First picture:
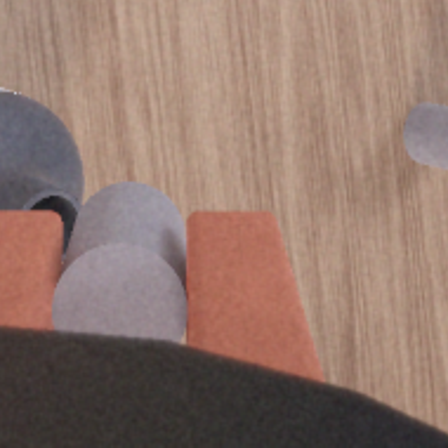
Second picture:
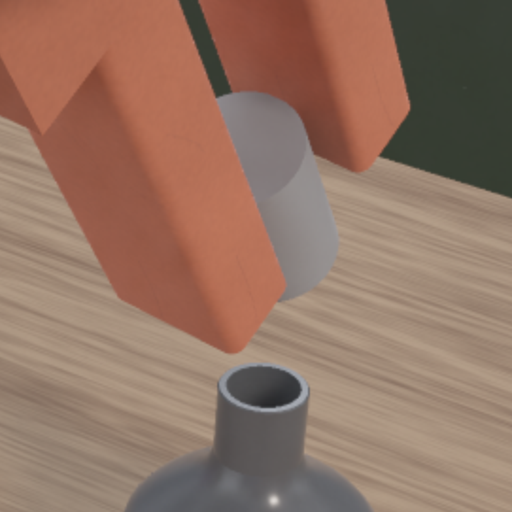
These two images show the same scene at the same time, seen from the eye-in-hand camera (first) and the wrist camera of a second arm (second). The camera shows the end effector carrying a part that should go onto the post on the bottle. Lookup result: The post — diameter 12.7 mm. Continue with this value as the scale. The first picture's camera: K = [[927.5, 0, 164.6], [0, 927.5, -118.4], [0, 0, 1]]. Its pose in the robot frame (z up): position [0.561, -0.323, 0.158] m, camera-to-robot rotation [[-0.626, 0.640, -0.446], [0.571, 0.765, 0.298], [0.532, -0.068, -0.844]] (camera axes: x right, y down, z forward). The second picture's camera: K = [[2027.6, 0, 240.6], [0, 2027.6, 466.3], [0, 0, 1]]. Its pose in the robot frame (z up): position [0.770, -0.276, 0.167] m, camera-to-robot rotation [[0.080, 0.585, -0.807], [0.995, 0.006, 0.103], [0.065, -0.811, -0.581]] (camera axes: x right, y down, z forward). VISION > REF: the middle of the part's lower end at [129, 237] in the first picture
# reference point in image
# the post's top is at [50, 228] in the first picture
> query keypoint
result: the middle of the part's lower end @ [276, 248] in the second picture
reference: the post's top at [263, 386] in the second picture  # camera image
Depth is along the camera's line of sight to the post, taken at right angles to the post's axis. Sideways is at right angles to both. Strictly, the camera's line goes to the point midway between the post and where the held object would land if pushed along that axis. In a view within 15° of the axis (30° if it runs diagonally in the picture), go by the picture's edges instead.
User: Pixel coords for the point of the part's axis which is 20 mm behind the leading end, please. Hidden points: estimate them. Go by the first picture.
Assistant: [121, 297]
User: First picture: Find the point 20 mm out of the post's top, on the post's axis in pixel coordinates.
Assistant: [109, 262]
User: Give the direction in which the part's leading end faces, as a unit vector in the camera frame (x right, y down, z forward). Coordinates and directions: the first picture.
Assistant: [0.01, 0.00, 1.00]
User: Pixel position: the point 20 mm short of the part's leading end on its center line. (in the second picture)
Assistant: [245, 166]
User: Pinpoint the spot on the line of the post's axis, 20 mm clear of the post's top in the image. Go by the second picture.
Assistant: [274, 258]
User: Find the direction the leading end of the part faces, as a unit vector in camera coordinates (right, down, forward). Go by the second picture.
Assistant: [0.21, 0.42, 0.89]
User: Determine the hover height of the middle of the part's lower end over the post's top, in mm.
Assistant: 18.9 mm
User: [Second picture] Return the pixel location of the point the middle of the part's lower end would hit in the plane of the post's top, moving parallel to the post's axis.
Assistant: [266, 367]
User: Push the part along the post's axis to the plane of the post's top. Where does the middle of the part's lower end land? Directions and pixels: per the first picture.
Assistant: [72, 208]
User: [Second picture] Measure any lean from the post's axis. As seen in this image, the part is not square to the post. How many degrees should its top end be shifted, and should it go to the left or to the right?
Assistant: 14 degrees, to the right
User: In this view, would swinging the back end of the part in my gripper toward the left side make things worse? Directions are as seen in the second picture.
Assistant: Yes
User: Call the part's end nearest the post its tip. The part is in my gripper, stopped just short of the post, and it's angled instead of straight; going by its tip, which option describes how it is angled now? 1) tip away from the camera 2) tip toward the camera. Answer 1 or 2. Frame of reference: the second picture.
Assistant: 1
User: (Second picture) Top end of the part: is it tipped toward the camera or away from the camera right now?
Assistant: toward
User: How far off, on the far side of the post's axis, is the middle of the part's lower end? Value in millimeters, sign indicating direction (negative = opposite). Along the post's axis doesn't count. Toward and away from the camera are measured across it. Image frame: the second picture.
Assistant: +4.8
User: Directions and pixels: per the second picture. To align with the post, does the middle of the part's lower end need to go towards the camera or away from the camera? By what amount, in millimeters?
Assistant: towards, 4.8 mm
